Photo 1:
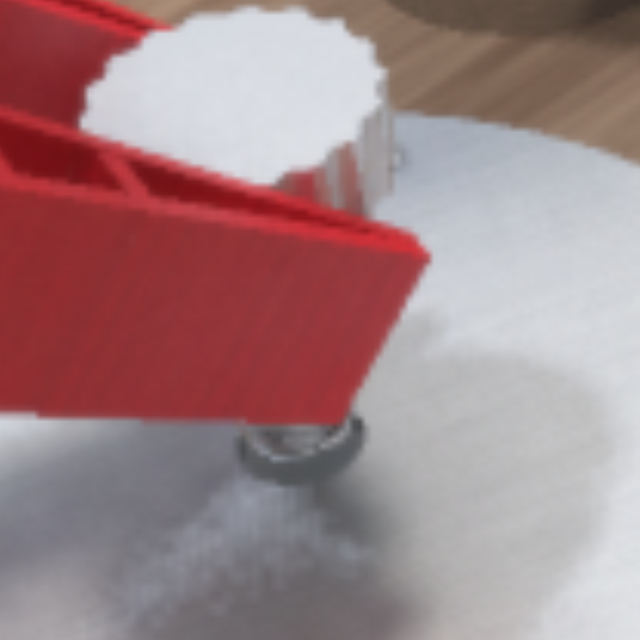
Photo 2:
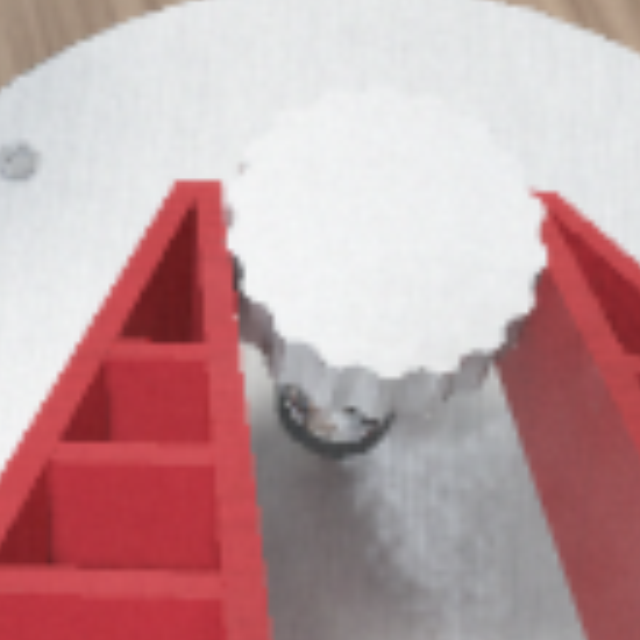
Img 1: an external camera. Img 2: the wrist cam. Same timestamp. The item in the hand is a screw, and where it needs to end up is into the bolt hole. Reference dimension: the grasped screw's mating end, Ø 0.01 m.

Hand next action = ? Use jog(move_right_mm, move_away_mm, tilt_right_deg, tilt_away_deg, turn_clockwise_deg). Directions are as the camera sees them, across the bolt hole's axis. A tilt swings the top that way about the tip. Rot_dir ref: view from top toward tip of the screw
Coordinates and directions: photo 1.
jog(0.0, 0.0, 0, 0, 0)
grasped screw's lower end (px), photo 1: [297, 421]
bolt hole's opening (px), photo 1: [301, 441]
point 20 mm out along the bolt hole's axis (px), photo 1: [262, 254]
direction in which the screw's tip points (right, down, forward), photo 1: [0.16, 0.80, 0.58]
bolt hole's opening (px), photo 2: [335, 399]
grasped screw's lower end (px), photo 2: [337, 390]
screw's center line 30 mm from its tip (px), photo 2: [379, 245]
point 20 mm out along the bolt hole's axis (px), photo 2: [361, 310]
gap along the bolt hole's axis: 2.1 mm
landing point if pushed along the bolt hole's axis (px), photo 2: [335, 399]
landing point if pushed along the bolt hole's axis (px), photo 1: [301, 440]
